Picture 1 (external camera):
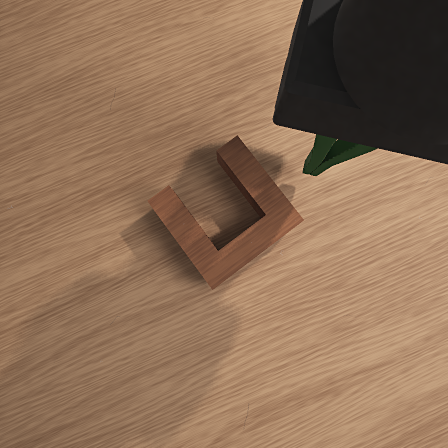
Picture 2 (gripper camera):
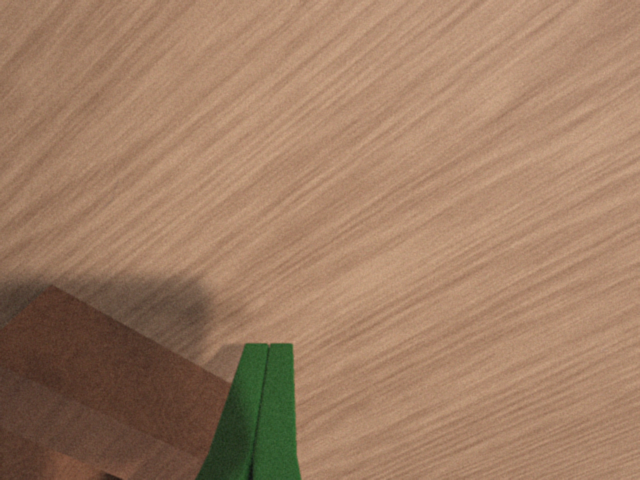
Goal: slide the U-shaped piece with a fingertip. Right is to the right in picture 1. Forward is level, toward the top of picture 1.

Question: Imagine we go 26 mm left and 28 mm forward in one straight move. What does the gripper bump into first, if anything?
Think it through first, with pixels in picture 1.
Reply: Path of the gripper's tip: (310, 168) to (276, 133)
Height above the table: 18 mm to 18 mm
Nothing is in the way.
Answer: Nothing
